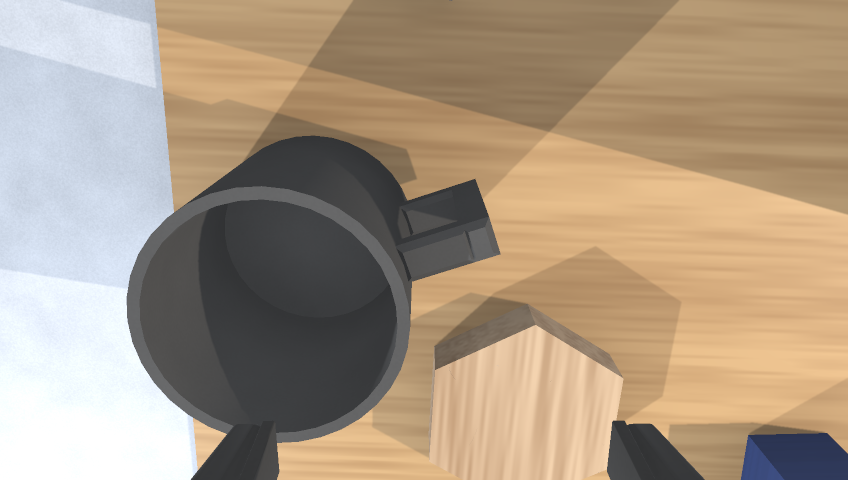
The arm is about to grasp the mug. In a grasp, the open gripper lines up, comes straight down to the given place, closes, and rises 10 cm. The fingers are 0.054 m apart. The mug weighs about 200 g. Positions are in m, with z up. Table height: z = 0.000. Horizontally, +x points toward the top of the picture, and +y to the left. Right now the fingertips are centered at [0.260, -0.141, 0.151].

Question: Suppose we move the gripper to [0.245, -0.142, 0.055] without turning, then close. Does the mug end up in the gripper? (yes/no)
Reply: yes
